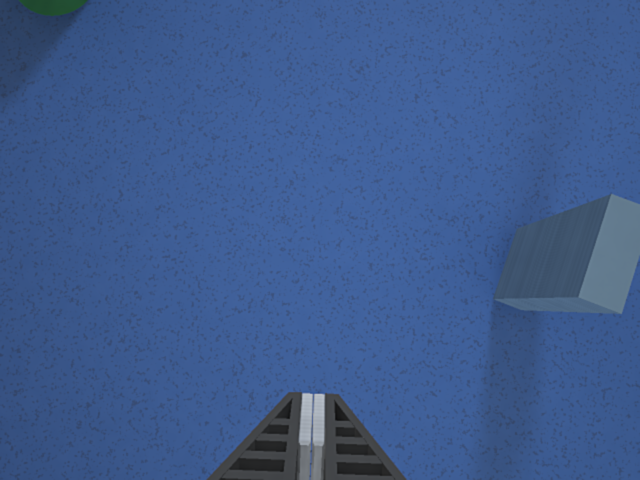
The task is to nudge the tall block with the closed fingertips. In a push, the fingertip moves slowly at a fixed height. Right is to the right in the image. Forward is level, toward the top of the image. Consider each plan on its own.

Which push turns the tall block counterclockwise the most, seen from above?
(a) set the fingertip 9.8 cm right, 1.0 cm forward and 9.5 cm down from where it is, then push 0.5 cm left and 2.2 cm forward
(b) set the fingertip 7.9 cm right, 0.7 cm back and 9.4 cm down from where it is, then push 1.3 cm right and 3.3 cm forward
(b)
